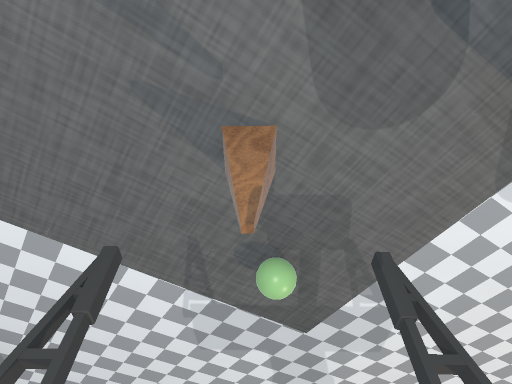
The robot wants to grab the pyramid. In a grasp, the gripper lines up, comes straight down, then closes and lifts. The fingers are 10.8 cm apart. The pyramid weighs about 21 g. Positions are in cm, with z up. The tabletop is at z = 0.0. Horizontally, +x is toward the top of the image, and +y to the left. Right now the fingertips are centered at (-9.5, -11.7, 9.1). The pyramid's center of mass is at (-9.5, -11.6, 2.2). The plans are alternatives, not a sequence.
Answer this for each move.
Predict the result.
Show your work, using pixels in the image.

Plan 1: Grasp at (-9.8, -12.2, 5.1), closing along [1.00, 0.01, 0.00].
Open fingertips: (258, 104) and (259, 268)
Their height above the table: 5.1 cm
Way in: clear.
The fingers overlap it by 2.4 cm from their tips.
Width at the pads: 1.4 cm
Once gripped, the pads press on it about 10° from head-on.
Weight: about 21 g
Center of mass: (249, 168), 0.5 cm horizontally from the middle of where it's gripped
The pads can hold that.
Answer: It's held firmly, and lifts cleanly.

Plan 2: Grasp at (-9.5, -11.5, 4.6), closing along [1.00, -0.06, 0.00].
Open fingertips: (242, 260) and (250, 94)
Their height above the table: 4.6 cm
Way in: clear.
The fingers overlap it by 2.8 cm from their tips.
Width at the pads: 1.6 cm
Once gripped, the pads press on it about 10° from head-on.
Weight: about 21 g
Center of mass: (249, 168), 0.2 cm horizontally from the middle of where it's gripped
The pads can hold that.
Answer: It's held firmly, and lifts cleanly.
